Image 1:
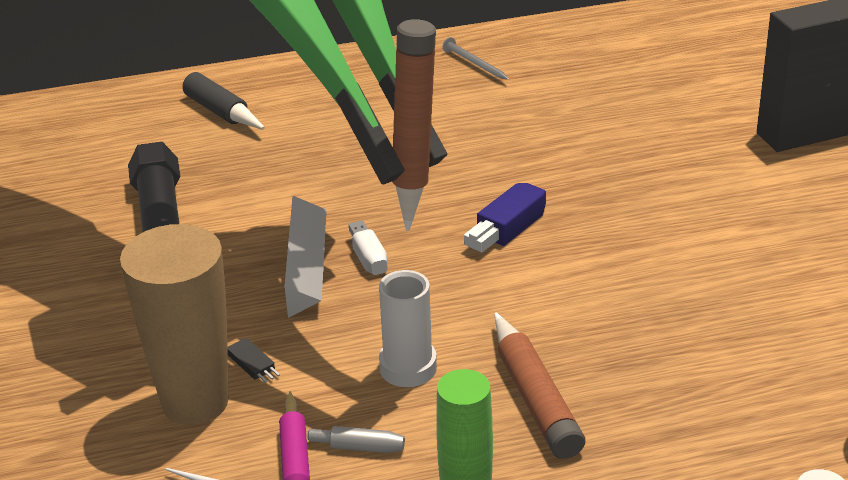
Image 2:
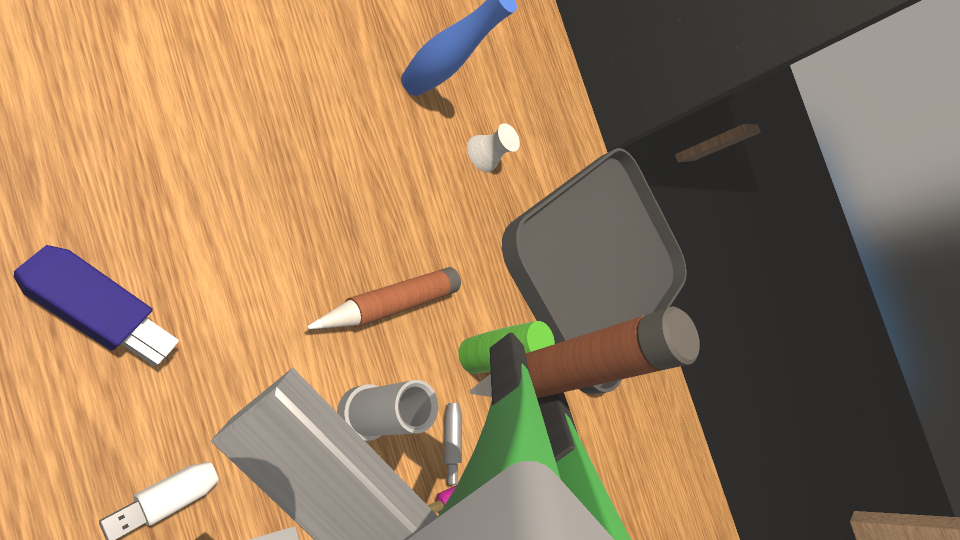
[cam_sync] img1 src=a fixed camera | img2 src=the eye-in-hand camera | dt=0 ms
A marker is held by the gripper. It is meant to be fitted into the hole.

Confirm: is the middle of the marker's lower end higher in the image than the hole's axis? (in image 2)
Yes
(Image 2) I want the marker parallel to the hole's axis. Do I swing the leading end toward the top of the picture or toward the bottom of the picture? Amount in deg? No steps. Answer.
Up, 4.3°
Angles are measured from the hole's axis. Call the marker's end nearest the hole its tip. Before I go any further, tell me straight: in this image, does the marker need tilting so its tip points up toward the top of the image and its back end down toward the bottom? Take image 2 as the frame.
Yes
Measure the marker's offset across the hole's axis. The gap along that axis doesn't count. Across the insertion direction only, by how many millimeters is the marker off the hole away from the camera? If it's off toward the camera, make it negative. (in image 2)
+3.4 mm
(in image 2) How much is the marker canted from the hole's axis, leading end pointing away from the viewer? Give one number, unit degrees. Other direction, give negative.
+3.6
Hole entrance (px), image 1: (404, 285)
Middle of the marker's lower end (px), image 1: (407, 230)
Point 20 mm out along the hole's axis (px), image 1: (402, 249)
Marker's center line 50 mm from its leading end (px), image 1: (412, 129)
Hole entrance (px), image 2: (417, 406)
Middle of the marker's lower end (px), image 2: (470, 391)
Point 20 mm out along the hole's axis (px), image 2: (445, 402)
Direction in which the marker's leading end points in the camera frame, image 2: [-0.60, 0.33, 0.73]
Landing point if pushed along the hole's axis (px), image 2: (423, 398)
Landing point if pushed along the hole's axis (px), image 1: (410, 289)
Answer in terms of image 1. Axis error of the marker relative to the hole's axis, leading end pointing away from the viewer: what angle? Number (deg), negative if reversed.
-3.4
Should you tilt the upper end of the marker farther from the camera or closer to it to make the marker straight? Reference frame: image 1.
closer
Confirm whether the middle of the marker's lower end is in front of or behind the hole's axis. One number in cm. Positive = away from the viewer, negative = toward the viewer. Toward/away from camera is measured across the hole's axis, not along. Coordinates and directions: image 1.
-0.35
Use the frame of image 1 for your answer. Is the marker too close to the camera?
Yes.
